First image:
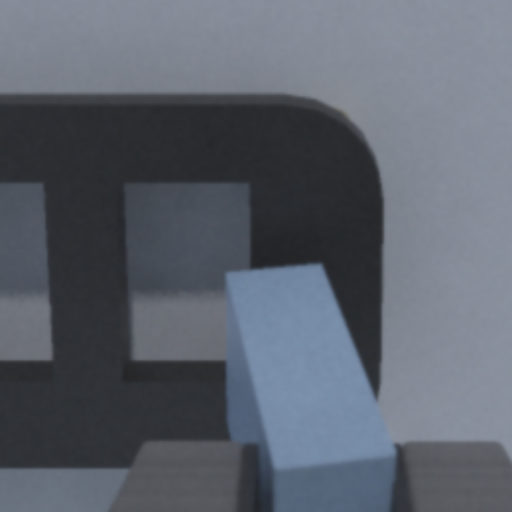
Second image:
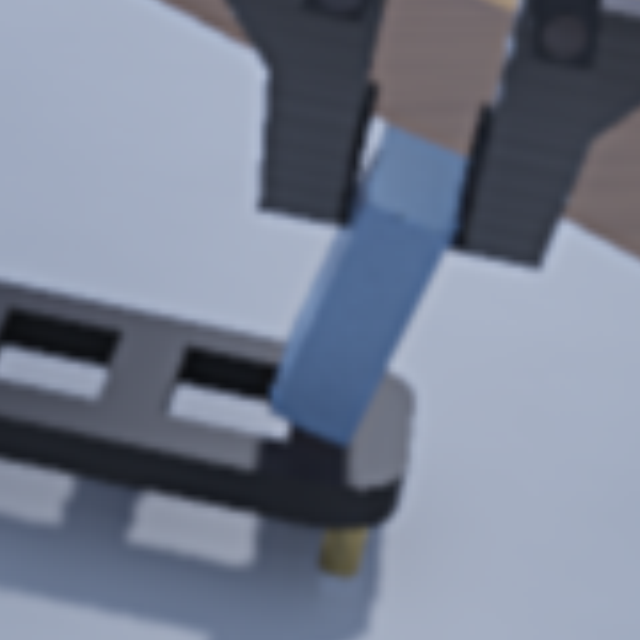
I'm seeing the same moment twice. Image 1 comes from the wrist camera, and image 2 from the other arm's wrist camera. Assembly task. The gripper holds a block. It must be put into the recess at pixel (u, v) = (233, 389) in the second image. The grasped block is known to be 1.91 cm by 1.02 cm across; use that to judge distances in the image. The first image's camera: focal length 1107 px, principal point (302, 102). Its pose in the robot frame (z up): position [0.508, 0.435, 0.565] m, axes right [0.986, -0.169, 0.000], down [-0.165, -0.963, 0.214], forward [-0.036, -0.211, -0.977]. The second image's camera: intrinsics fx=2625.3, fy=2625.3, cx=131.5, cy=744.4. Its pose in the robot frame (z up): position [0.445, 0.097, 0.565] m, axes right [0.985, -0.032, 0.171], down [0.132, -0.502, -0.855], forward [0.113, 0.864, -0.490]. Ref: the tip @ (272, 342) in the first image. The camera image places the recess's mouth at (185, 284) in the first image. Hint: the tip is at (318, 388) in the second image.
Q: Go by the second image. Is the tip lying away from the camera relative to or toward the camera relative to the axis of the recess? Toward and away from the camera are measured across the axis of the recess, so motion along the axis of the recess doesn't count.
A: Toward

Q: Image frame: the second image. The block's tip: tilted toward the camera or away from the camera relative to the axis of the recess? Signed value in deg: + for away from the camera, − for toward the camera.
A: 11.5

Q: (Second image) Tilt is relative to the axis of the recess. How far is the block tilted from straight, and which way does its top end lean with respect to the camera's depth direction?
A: 11.5 degrees, top end toward the camera

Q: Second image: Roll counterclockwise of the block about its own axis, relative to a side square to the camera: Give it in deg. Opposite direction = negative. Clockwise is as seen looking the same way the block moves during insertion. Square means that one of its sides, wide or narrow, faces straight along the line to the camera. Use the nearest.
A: 6.3

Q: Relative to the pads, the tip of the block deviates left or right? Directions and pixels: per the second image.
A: Left
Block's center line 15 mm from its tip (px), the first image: (299, 434)
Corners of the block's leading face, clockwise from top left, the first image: (225, 271), (320, 263), (316, 408), (226, 418)
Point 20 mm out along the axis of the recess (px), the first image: (163, 364)
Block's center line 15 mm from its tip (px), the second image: (367, 286)
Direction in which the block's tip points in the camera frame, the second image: [-0.33, 0.69, 0.65]
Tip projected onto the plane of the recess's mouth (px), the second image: (311, 422)
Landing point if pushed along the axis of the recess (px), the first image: (273, 326)

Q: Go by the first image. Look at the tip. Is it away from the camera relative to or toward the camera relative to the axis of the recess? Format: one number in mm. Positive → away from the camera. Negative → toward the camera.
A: 3.2

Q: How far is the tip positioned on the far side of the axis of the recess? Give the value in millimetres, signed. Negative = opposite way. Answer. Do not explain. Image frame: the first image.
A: 3.2

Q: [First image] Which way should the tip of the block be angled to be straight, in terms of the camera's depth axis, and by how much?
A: Away from the camera, 9.4°

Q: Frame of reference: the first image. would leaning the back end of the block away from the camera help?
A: no
